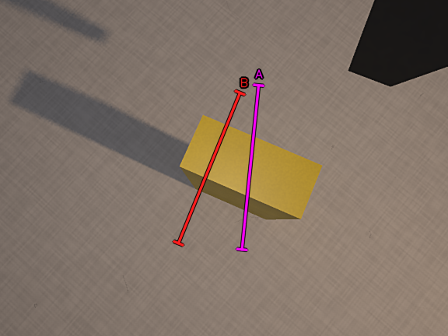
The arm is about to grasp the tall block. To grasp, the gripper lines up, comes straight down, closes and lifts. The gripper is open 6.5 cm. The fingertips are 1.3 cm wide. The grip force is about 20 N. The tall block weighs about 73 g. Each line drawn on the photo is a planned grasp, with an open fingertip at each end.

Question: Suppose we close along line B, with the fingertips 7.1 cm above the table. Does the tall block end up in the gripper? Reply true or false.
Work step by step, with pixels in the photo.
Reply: Open fingertips: [178, 243] and [239, 92]
Way in: clear.
The fingers overlap it by 2.4 cm from their tips.
Width at the pads: 1.9 cm
Once gripped, the pads press on it head-on.
Weight: about 73 g
Center of mass: [242, 180], 1.4 cm horizontally from the middle of where it's gripped
The pads can hold that.
Answer: true
